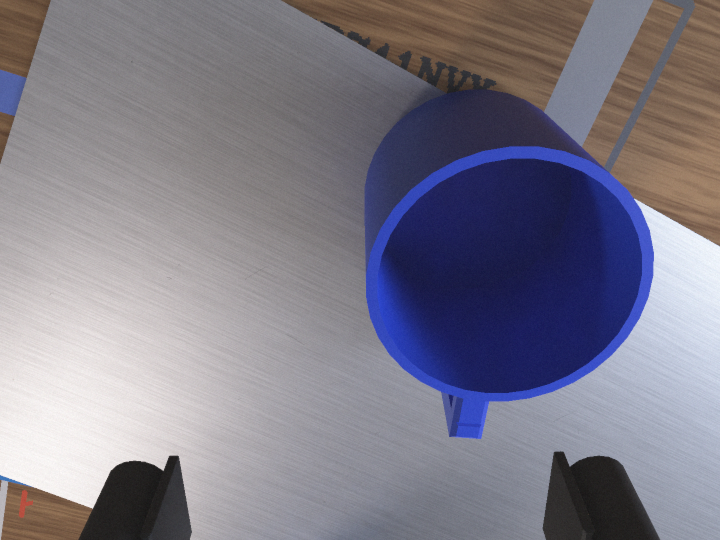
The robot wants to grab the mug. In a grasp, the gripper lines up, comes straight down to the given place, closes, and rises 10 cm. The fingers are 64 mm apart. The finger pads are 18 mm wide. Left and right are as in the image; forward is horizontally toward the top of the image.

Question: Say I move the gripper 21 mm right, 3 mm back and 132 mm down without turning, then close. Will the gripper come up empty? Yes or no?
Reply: No

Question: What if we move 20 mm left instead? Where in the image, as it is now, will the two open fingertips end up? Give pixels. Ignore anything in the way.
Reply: (75, 493) and (436, 490)

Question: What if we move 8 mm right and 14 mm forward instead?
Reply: (226, 433) and (607, 429)

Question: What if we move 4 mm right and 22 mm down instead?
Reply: (228, 415) and (538, 412)
